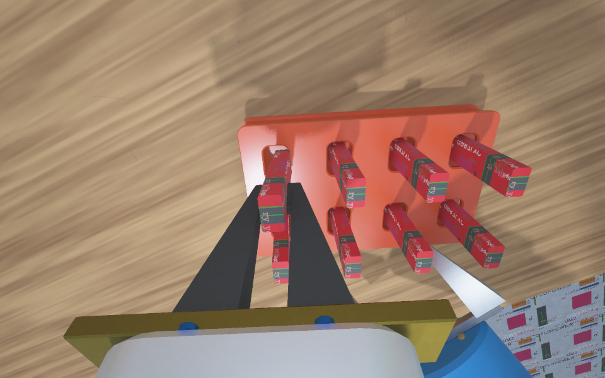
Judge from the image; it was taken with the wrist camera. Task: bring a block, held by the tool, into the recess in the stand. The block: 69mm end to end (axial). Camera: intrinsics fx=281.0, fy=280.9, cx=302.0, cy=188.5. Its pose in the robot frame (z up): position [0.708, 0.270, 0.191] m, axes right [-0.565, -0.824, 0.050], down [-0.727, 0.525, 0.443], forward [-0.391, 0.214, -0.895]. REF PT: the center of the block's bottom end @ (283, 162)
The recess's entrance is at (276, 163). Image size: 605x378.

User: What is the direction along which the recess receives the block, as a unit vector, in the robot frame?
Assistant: [0.00, 0.00, -1.00]
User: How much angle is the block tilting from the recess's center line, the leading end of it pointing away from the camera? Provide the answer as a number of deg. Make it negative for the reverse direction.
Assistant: 4
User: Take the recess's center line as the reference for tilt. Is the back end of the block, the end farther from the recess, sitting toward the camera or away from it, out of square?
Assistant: Toward the camera
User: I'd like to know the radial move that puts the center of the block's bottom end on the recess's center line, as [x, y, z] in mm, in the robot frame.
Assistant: [0.5, 5.0, 0.0]
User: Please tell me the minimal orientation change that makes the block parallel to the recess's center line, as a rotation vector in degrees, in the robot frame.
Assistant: [0, -5, 0]
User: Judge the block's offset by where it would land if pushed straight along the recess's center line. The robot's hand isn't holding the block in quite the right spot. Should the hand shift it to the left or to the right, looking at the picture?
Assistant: It should shift it to the left.
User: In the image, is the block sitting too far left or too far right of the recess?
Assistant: Right
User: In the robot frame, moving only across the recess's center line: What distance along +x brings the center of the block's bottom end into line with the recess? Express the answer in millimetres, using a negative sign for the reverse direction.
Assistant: 1
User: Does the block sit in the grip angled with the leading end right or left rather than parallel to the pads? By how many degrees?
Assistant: 0°
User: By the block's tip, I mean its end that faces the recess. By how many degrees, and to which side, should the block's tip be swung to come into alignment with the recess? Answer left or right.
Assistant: 3 degrees, left
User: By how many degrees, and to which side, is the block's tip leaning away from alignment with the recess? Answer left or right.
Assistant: 3 degrees, right
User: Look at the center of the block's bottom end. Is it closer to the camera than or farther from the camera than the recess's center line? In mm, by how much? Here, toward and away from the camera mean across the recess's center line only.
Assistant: 3 mm closer
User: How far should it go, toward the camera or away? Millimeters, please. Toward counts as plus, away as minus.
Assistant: -3 mm
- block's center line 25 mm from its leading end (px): (280, 176)
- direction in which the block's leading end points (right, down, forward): [0.00, -0.38, 0.93]
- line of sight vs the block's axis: 17°
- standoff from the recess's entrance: 5 mm
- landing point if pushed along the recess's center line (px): (283, 159)
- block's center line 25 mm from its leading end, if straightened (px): (282, 179)
